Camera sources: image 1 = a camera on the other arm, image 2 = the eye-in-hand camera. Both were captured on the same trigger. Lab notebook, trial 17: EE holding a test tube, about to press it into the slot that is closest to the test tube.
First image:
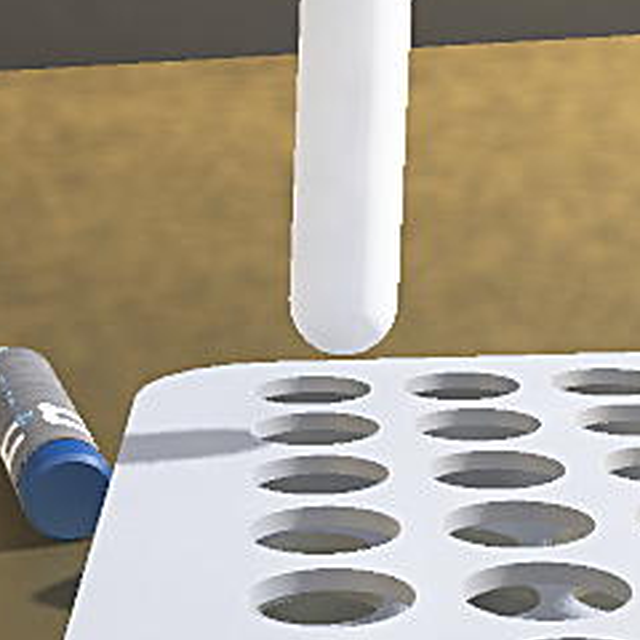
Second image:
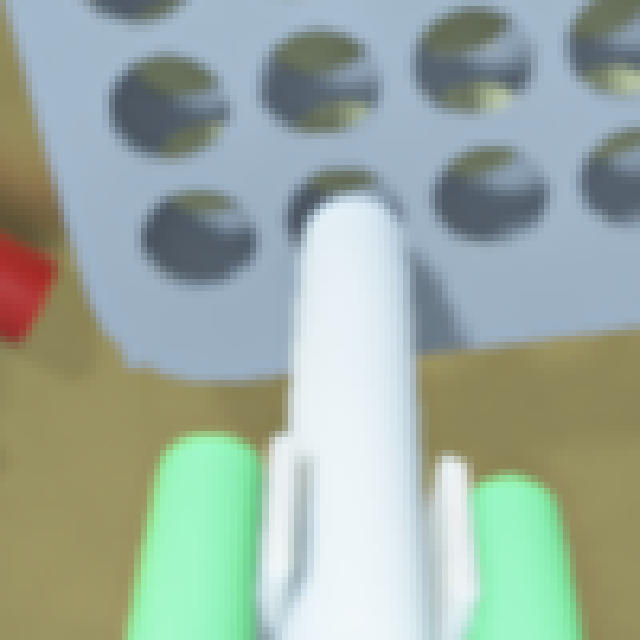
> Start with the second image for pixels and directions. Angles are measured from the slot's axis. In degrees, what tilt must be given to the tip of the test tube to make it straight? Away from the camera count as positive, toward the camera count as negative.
-3°
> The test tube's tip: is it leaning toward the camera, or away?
away
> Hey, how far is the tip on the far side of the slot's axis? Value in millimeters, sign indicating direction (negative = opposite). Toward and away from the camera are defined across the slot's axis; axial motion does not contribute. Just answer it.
-3.4
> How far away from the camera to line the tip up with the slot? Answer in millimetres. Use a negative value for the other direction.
3.4
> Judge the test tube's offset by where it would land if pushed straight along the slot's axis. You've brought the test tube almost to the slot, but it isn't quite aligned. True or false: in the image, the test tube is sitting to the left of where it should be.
False
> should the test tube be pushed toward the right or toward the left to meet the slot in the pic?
toward the left
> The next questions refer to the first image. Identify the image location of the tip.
(341, 353)
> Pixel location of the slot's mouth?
(315, 428)
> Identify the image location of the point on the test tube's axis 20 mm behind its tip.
(348, 182)
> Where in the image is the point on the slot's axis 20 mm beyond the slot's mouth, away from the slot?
(311, 261)
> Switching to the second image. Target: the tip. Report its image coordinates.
(354, 228)
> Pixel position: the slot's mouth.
(344, 219)
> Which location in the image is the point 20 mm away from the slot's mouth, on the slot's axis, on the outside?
(346, 294)
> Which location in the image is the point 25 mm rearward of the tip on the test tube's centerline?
(354, 321)
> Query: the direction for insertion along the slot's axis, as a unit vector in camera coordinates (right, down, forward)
[-0.02, -0.63, 0.78]
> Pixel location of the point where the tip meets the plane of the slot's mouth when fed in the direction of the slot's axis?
(353, 195)
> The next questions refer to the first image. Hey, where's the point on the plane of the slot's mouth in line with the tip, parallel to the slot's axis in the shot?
(342, 431)
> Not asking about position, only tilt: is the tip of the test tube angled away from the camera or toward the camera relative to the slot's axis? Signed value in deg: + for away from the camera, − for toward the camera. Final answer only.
-1
